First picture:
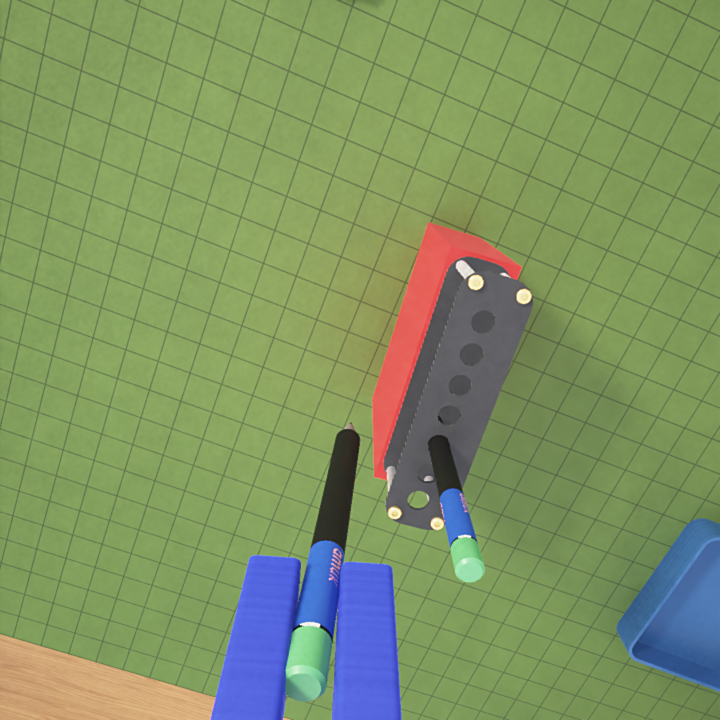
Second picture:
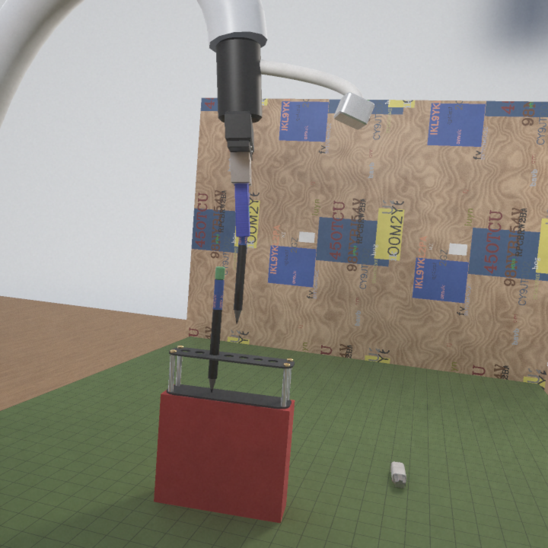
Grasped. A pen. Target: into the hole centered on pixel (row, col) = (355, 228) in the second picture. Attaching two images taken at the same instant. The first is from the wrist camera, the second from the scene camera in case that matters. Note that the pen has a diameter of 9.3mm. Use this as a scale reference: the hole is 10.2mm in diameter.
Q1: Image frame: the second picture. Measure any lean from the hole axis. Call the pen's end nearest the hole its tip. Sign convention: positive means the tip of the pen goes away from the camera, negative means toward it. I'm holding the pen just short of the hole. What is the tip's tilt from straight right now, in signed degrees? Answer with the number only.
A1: -3.0
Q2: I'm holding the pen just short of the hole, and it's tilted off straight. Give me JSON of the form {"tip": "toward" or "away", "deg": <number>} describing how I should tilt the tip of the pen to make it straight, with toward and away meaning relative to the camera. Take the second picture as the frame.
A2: {"tip": "away", "deg": 3.0}
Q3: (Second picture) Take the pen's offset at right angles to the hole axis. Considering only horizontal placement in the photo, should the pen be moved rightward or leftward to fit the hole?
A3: It should be moved leftward.
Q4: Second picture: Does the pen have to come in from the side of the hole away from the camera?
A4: Yes
